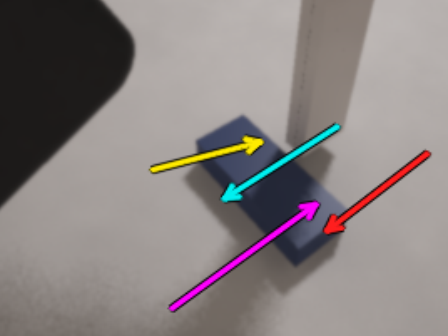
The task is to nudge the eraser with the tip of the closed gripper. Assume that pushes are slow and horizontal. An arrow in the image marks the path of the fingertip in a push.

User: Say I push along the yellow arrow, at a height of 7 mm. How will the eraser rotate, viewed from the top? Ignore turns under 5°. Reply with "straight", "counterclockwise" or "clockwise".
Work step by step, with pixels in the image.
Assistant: The push goes from (152, 169) to (259, 142).
In the image, it goes mostly right.
The center of mass is at (266, 183).
The push's line passes above the center of mass.
Pushing right, above the center of mass, turns it clockwise.
Answer: clockwise
